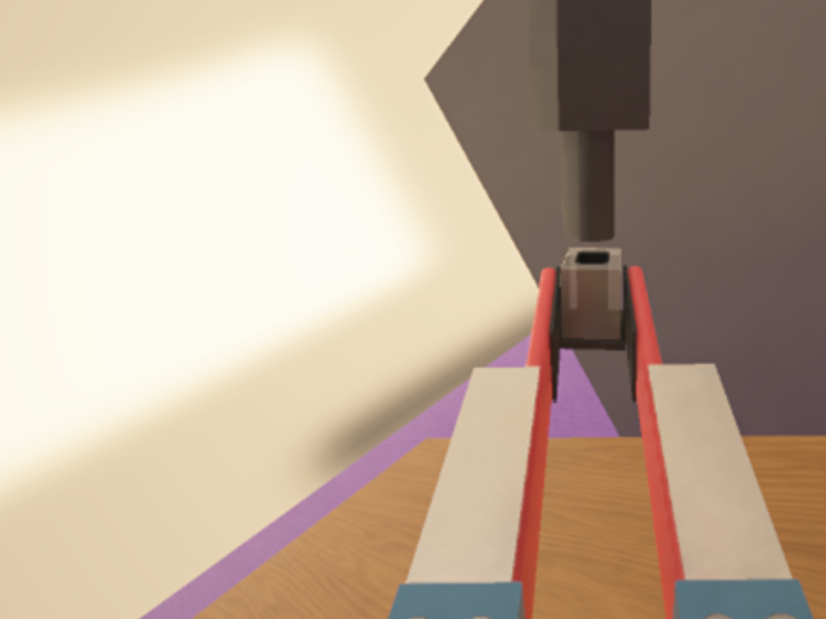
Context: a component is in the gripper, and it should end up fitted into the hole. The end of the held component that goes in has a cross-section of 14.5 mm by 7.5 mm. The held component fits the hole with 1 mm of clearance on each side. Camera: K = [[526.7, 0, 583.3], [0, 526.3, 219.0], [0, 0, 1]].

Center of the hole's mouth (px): (592, 257)
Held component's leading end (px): (587, 234)
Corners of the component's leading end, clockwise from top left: (561, 229), (593, 226), (616, 240), (581, 243)
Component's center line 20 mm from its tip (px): (586, 134)
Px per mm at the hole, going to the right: 3.2
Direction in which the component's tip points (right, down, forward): [0.01, 0.98, 0.18]
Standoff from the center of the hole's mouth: 19.1 mm
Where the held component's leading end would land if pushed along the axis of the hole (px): (588, 323)
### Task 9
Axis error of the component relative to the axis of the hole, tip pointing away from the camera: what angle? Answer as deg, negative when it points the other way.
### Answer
0
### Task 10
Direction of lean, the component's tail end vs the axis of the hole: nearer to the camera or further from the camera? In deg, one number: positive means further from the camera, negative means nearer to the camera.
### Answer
0
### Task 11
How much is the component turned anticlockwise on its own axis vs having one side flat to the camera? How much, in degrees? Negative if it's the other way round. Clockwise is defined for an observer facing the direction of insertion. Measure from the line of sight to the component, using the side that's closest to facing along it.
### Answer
19
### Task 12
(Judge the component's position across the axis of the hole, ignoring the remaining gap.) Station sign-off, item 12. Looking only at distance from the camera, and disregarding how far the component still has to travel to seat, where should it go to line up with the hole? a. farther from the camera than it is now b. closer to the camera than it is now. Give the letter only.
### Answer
a
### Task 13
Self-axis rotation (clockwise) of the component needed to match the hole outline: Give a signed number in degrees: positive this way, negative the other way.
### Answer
23
